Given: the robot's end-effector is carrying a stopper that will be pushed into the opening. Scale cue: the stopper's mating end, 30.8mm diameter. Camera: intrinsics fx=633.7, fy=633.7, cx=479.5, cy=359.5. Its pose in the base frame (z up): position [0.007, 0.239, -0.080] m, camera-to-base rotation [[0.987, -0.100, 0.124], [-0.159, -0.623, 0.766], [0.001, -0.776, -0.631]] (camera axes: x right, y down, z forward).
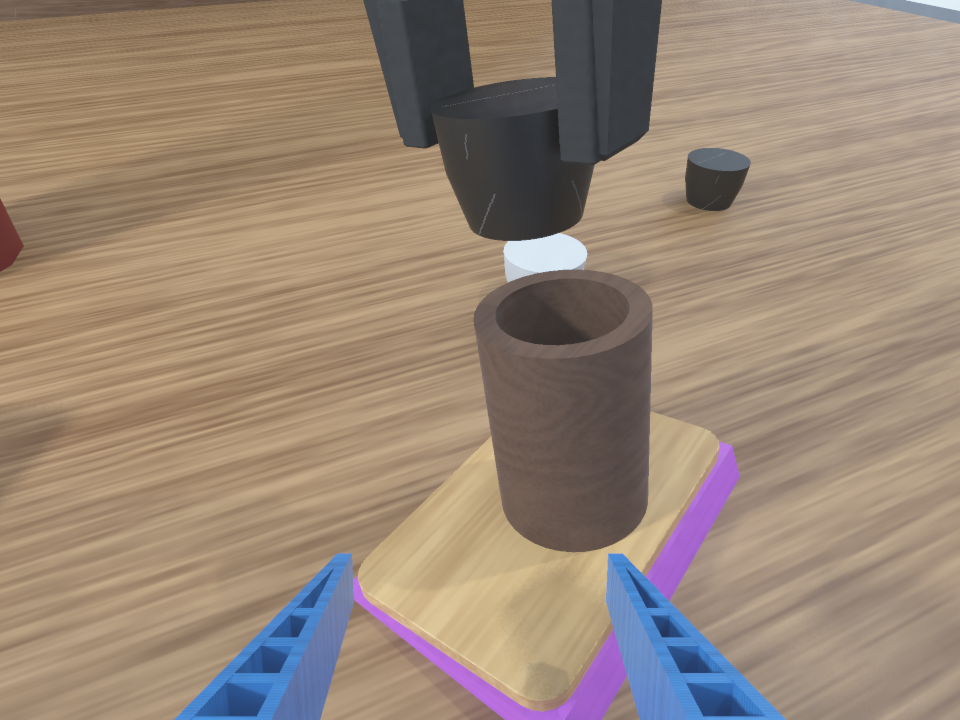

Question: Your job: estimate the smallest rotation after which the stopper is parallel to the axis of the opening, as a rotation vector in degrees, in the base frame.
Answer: [0, 0, 0]
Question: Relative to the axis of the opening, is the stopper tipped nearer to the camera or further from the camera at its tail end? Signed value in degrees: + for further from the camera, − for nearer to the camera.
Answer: 0
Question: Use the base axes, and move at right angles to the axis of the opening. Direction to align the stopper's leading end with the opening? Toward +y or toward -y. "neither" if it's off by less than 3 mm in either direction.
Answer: neither
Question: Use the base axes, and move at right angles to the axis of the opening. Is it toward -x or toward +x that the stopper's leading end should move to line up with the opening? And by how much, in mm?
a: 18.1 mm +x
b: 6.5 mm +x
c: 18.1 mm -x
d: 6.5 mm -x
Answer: b
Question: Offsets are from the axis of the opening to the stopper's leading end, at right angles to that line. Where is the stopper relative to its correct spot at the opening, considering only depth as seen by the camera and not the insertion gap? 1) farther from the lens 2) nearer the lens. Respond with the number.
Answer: 2
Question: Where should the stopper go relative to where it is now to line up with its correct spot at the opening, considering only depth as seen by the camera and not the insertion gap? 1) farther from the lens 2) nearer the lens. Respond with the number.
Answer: 1
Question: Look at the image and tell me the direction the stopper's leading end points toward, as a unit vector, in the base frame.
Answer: [0.11, -0.12, -0.99]
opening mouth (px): [561, 309]
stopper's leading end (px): [525, 217]
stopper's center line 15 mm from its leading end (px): [519, 146]
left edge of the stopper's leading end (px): [469, 223]
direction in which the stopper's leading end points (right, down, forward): [0.13, 0.83, 0.55]
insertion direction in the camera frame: [0.13, 0.83, 0.55]
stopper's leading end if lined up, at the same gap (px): [554, 211]
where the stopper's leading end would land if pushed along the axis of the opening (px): [534, 315]
